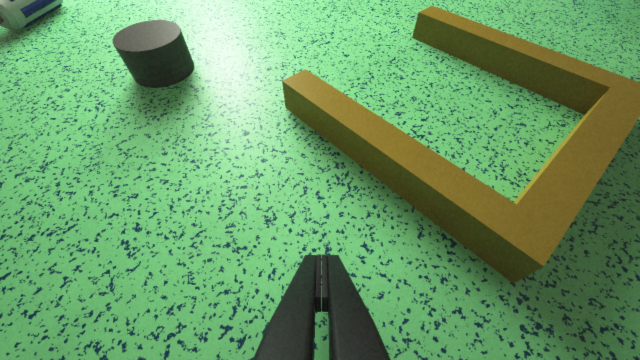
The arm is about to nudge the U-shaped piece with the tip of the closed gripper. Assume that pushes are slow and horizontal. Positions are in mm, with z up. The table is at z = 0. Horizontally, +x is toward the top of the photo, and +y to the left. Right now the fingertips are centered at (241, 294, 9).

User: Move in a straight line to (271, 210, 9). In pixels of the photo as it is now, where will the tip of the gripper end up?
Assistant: (530, 186)

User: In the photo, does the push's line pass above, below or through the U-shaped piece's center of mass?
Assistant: Below it

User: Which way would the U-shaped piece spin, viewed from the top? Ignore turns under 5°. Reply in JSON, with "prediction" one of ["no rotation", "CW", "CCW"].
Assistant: {"prediction": "CCW"}
